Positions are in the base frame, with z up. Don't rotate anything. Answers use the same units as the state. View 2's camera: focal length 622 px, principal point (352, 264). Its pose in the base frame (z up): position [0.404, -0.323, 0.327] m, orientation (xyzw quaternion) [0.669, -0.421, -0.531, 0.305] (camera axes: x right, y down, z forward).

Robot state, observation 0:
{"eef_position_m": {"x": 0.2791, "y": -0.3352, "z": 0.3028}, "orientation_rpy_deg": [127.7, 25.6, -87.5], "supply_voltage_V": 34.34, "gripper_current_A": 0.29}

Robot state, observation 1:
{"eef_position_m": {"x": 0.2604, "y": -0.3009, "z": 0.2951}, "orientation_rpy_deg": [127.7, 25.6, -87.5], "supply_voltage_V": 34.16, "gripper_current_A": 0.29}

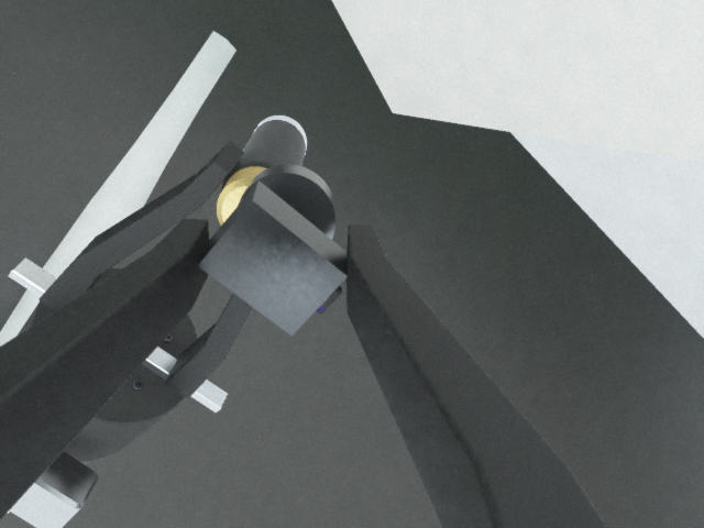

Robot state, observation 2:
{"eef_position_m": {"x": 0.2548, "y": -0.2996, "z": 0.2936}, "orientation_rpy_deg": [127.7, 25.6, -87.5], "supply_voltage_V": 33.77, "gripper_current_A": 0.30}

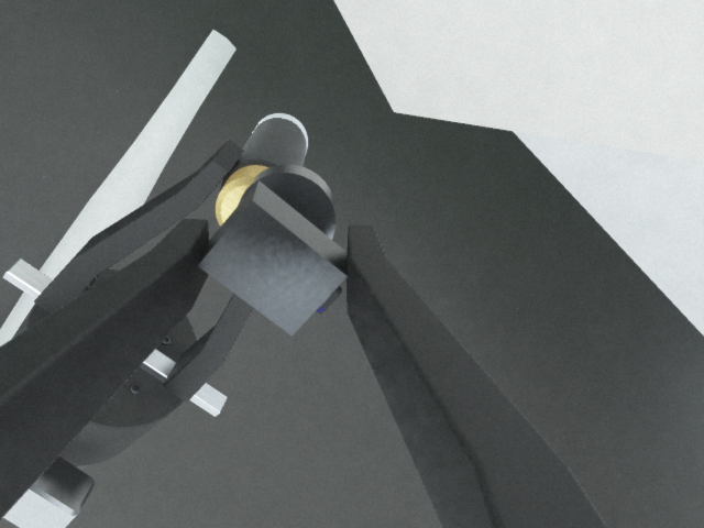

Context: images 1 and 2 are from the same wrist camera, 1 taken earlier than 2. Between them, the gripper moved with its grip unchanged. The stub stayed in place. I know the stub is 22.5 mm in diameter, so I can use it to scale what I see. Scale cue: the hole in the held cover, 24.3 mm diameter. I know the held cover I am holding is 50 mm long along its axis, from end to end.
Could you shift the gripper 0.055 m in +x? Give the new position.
{"x": 0.3098, "y": -0.2996, "z": 0.2936}
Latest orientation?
[127.7, 25.6, -87.5]
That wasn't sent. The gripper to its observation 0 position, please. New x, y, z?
{"x": 0.2791, "y": -0.3352, "z": 0.3028}
